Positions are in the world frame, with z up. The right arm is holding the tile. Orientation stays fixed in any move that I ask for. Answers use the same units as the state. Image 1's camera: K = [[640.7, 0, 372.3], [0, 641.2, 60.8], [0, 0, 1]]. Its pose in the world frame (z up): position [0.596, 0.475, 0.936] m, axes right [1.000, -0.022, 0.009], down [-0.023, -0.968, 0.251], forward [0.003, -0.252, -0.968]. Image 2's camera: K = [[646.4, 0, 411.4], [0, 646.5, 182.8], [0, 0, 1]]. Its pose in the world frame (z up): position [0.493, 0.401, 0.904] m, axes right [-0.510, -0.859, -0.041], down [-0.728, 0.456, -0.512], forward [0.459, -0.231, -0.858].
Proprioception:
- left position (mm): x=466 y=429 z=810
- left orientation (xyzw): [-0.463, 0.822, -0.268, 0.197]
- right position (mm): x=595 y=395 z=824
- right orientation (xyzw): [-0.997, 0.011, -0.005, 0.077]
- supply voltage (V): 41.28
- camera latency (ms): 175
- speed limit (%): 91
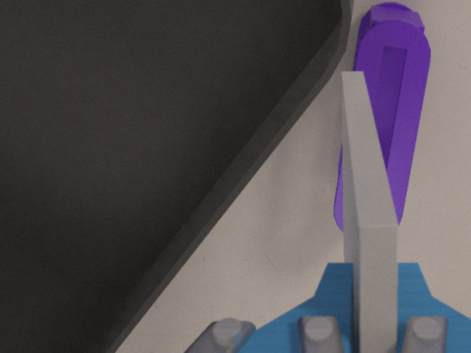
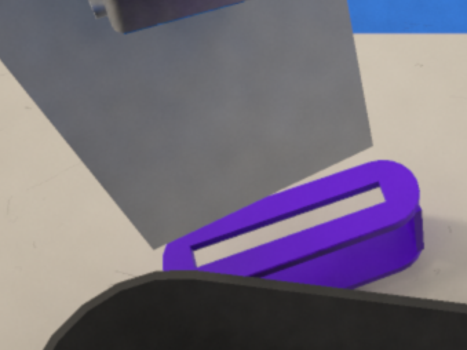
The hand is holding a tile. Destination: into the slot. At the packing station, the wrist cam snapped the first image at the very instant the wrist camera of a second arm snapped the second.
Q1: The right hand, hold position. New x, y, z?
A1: x=595 y=395 z=824
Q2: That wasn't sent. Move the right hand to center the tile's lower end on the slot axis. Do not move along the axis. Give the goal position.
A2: x=604 y=392 z=824
